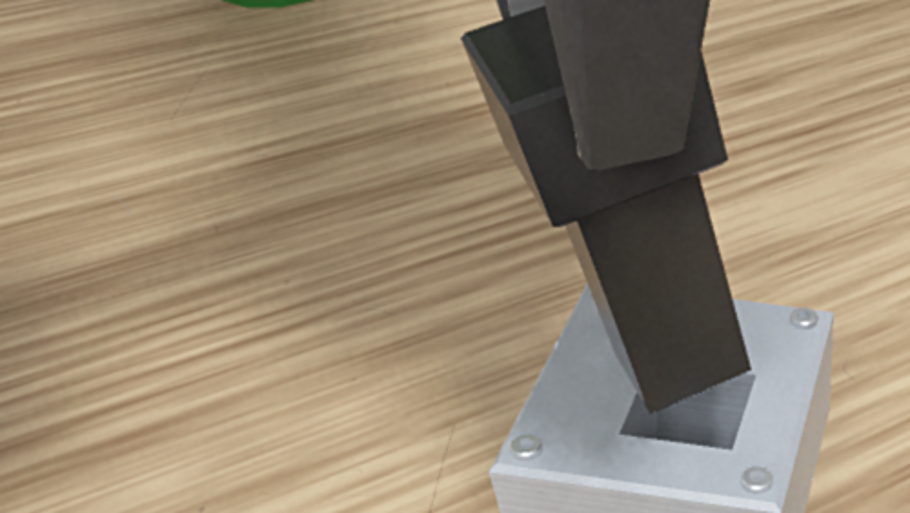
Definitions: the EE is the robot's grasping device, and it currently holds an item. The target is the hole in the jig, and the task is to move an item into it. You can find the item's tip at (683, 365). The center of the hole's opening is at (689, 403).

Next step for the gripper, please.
Tilt the item's top 10° to the right, pivoting on its bottom. Twist it 35° clockwise, as seen from its top. Shift the item 0.6 mm to the right. Then push it straight in.
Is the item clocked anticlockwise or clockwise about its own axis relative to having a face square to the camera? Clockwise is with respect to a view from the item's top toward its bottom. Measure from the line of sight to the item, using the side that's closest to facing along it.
Anticlockwise
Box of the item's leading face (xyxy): [623, 322, 744, 412]
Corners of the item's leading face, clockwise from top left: (623, 358), (709, 322), (744, 373), (655, 412)
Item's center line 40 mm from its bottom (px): (622, 181)
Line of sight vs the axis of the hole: 47°
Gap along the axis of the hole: 10.1 mm
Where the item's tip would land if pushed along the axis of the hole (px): (686, 405)
